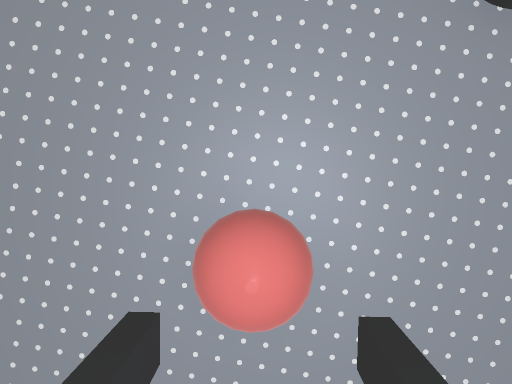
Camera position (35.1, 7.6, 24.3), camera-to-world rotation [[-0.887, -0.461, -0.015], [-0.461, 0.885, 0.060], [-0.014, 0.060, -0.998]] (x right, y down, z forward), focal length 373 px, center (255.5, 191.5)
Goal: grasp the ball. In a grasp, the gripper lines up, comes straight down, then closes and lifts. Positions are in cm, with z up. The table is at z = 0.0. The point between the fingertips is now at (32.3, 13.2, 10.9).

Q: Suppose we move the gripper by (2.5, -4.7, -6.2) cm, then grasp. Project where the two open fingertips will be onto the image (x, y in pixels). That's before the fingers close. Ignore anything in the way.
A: (190, 186) and (327, 188)

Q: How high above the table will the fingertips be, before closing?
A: 4.8 cm

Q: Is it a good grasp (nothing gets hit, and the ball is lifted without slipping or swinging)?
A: No.

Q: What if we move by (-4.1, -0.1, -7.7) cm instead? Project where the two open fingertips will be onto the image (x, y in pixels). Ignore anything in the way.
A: (260, 307) and (385, 309)

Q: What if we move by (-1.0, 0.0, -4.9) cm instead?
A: (205, 301) and (349, 304)
